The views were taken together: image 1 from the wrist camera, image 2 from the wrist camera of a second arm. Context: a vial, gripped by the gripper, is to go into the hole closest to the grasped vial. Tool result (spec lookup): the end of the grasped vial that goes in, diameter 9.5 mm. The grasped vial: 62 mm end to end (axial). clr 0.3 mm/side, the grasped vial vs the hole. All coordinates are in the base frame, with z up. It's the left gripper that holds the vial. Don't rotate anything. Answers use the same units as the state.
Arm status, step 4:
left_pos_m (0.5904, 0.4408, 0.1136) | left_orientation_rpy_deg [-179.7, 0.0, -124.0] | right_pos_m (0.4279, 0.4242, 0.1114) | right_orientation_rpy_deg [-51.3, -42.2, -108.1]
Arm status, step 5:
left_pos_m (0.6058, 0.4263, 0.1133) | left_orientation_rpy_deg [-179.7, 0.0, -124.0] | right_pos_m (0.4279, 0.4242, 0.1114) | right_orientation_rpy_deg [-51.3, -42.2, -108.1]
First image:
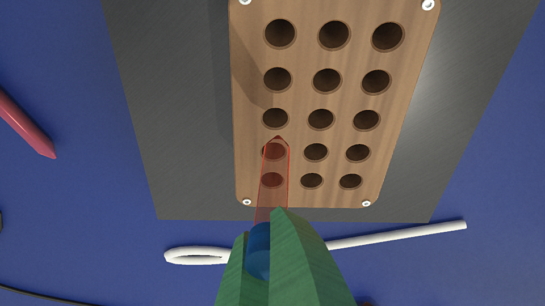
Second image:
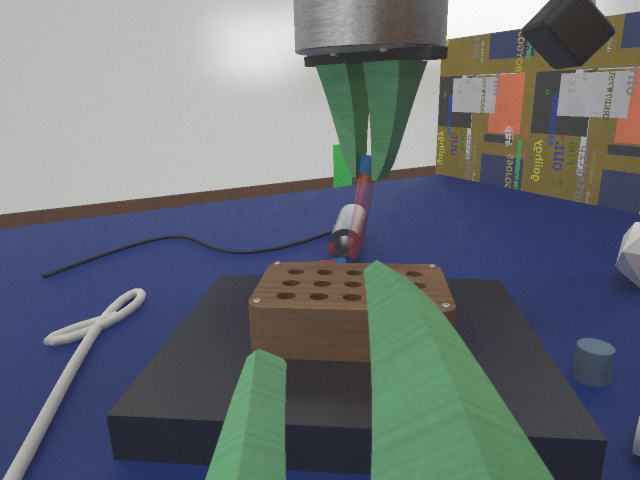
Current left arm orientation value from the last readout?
[-179.7, 0.0, -124.0]
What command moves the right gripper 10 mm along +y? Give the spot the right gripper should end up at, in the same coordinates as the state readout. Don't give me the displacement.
(0.4279, 0.4342, 0.1114)
